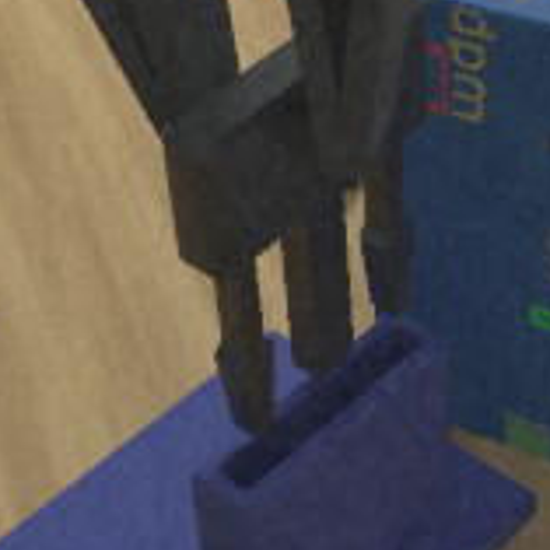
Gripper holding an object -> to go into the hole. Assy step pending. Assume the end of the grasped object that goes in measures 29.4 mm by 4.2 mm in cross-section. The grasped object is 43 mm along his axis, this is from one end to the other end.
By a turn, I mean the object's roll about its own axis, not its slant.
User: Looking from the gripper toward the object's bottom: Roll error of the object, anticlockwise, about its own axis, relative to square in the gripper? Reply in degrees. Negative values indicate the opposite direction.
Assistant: -23
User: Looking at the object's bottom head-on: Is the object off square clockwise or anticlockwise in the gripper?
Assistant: Anticlockwise
